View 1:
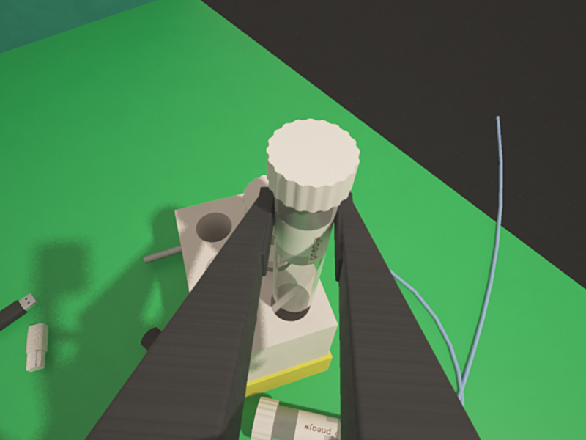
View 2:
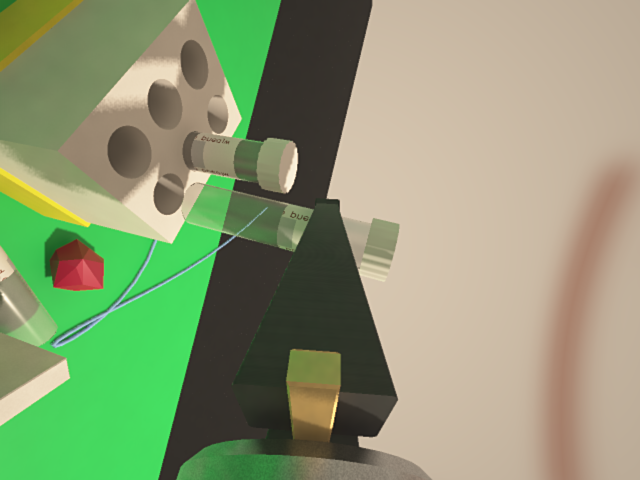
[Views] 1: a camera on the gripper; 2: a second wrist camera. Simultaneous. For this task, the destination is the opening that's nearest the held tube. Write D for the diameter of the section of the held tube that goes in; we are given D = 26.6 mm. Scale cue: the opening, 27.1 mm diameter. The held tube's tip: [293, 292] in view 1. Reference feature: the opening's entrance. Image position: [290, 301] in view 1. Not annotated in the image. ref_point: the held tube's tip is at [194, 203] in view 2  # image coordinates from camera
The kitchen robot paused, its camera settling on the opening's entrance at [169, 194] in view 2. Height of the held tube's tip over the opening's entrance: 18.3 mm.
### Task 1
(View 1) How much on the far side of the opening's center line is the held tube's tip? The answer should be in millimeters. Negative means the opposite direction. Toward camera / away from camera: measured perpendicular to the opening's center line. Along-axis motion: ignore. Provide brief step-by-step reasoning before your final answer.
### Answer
View 1: tip at [293, 292], opening at [290, 301]
View 2: tip at [194, 203], opening at [169, 194]
Let g be the gap along the axis, d the offset away from view 1's camera, and s the offset to the right in view 1
s ≈ 1.8 mm
In view 1 it looks 5.9 mm out along the axis: 0.38 g + 0.93 d - 0.01 s = 5.9
In view 2 it looks 14.4 mm out along the axis: 0.77 g + 0.47 d + 0.44 s = 14.4
Solving: g = 18.4 mm, d = -1.1 mm
=> -1.1
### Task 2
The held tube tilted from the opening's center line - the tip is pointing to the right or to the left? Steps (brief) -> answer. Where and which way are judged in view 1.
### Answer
Tip at [293, 292]
50 mm back along its center line: [299, 253]
If it were straight, that would be at [295, 253]
The difference has a component of 4.0 px to the right
At about 1.93 px/mm, that's 4.0 / 1.93 = 2.1 mm
Its back end leans asin(2.1 / 50) = 2° that way, so its tip points to the left
=> Left
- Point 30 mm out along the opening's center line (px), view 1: [291, 282]
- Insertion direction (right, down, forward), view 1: [-0.01, 0.56, 0.83]
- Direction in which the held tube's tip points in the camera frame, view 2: [-0.95, -0.25, 0.18]
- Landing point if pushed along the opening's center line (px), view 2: [169, 197]
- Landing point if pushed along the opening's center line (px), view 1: [293, 303]
